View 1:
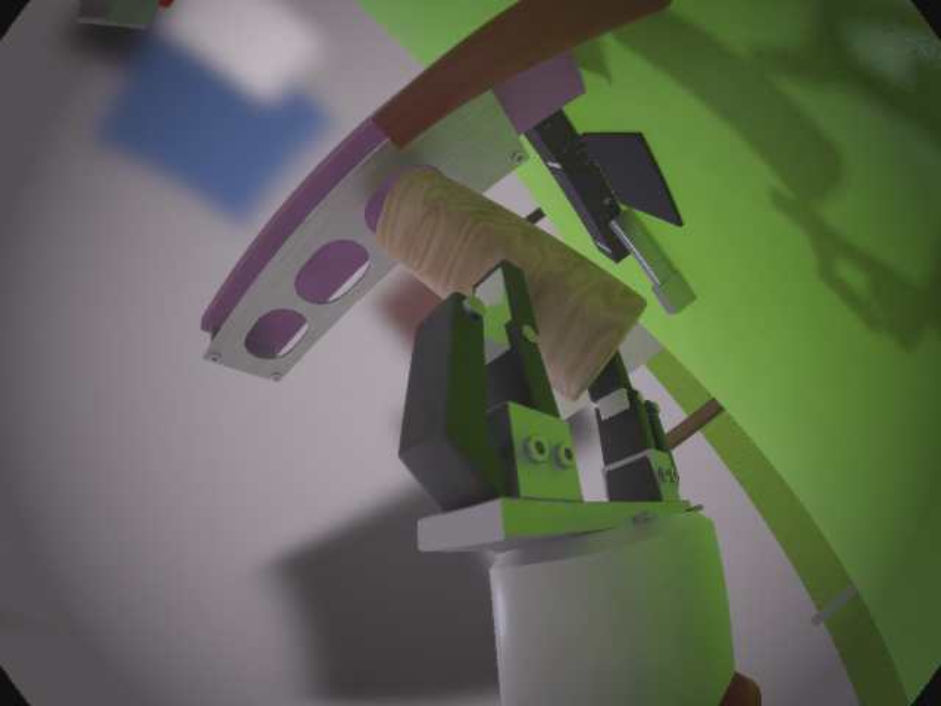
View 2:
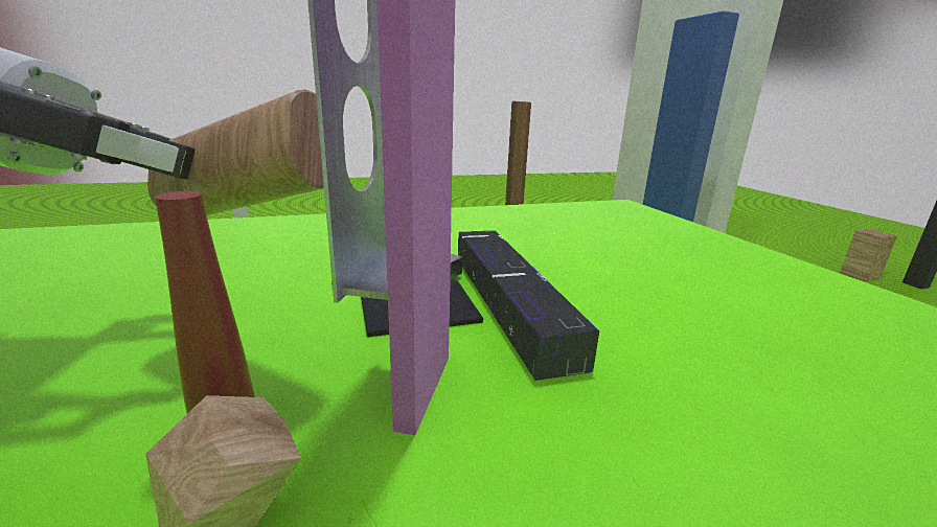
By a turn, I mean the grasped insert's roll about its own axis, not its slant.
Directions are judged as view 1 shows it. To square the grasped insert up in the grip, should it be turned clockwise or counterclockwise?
clockwise
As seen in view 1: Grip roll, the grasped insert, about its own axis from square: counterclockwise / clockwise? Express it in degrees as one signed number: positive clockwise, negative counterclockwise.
-16
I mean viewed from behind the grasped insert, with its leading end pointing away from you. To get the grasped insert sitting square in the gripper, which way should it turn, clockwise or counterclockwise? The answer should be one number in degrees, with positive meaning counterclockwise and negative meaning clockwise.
-16
